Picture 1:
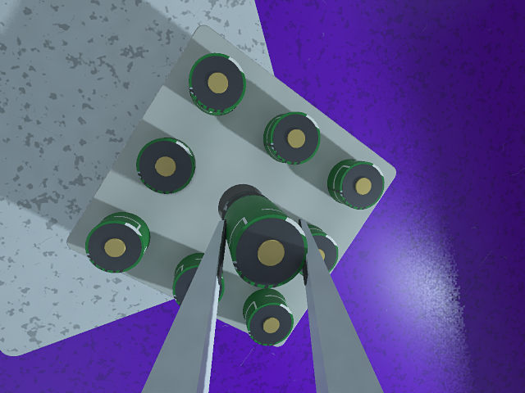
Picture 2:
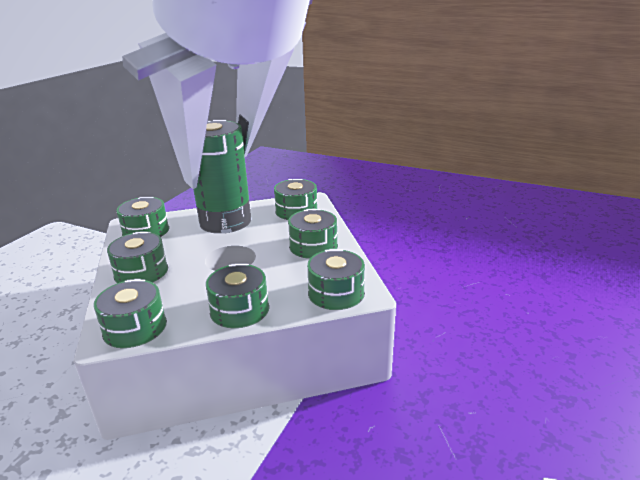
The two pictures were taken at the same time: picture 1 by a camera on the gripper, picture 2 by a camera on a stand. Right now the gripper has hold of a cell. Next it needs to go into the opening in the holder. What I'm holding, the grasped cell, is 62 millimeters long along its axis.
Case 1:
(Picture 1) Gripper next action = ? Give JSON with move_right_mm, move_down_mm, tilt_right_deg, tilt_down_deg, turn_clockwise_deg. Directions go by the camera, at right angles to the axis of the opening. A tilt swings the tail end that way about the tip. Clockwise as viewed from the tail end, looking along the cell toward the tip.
{"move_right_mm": -0.1, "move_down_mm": 0.0, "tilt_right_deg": 0, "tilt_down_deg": 0, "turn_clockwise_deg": 0}
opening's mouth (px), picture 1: [242, 207]
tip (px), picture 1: [248, 217]
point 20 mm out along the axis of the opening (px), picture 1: [246, 214]
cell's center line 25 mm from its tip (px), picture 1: [255, 228]
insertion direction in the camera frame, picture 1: [-0.20, -0.18, 0.96]
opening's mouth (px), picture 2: [230, 258]
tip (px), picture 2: [225, 221]
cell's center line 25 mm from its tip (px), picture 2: [220, 185]
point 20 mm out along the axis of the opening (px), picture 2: [226, 232]
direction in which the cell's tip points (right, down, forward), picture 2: [0.03, 0.87, 0.49]
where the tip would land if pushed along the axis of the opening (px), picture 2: [230, 258]
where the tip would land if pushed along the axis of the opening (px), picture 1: [242, 207]
